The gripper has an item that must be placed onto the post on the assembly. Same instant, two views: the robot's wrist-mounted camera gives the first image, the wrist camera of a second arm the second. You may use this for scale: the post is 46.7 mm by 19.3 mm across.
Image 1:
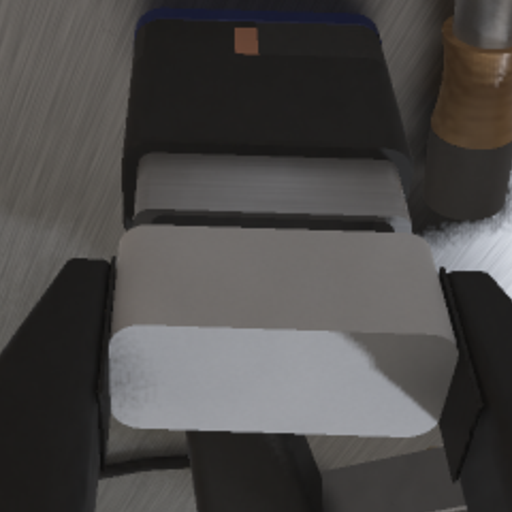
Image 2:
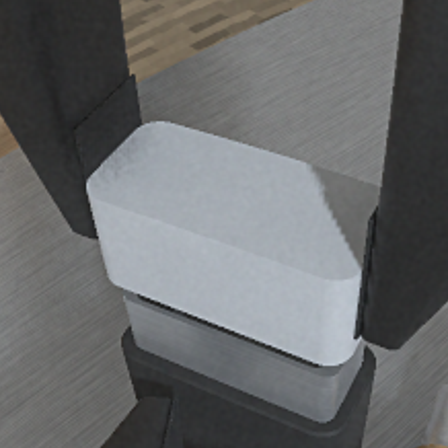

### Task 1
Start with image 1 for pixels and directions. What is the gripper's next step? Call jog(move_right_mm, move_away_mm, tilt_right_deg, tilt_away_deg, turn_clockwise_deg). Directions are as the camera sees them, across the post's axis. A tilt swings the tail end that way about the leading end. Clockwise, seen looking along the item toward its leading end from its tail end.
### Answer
jog(0.0, 0.0, 0, 0, 0)
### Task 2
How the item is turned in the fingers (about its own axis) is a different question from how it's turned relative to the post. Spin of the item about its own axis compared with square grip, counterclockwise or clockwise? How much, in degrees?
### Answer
0°
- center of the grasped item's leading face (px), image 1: (271, 280)
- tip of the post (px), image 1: (269, 255)
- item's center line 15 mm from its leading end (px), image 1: (276, 347)
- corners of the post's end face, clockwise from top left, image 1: (133, 208), (414, 217), (395, 300), (133, 291)
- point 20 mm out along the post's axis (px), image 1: (275, 341)
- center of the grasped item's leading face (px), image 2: (242, 279)
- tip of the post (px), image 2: (243, 300)
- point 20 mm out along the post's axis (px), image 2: (239, 227)
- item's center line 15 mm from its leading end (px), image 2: (239, 222)
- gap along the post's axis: 6.2 mm
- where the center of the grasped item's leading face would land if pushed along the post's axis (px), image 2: (243, 300)
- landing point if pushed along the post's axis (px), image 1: (269, 255)
